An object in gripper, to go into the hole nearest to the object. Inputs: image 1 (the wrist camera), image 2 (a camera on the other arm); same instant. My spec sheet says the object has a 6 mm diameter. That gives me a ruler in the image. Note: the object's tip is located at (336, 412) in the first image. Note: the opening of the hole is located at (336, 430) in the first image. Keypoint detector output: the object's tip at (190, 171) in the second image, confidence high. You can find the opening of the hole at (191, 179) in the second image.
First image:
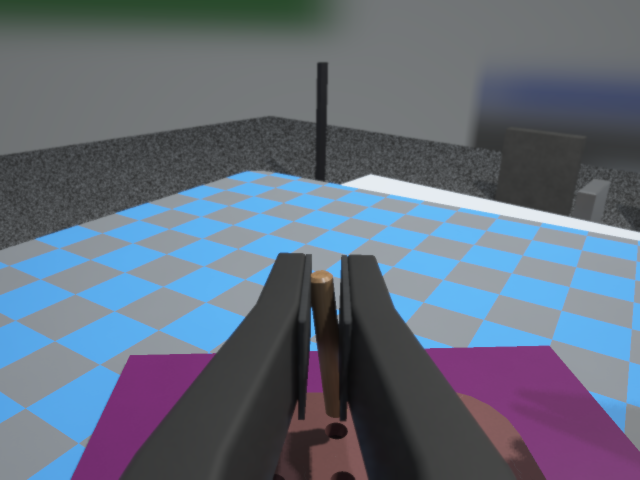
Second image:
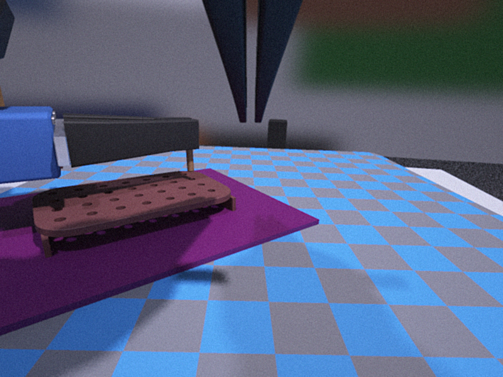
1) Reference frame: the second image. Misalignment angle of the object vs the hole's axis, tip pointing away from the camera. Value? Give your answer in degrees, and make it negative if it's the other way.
-7
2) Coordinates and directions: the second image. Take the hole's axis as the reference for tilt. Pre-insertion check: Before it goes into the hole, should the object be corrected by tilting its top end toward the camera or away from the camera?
Its top end should be tilted 7° toward the camera.
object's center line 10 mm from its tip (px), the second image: (190, 159)
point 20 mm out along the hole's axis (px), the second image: (191, 156)
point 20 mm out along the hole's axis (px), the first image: (338, 370)
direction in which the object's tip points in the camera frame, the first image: [0.11, 0.92, 0.37]
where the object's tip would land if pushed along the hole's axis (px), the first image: (335, 433)
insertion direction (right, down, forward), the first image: [-0.02, 0.92, 0.38]
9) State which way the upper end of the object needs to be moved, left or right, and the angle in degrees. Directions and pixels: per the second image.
Right, 3 degrees
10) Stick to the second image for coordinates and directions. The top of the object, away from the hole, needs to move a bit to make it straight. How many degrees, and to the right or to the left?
3° to the right
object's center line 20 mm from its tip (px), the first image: (329, 349)
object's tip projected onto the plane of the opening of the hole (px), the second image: (191, 179)
